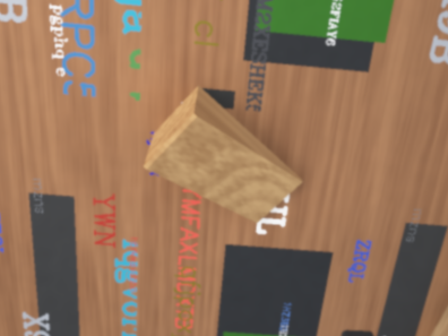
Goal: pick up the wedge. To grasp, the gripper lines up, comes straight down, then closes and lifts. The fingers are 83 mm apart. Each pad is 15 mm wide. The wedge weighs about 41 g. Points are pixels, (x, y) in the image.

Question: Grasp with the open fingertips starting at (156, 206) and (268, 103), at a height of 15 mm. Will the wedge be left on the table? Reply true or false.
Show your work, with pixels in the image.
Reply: Way in: clear.
The fingers overlap it by 20 mm from their tips.
Width at the pads: 35 mm
Once gripped, the pads press on it head-on.
Weight: about 41 g
Center of mass: (213, 154), 1 mm horizontally from the middle of where it's gripped
The pads can hold that.
Answer: false
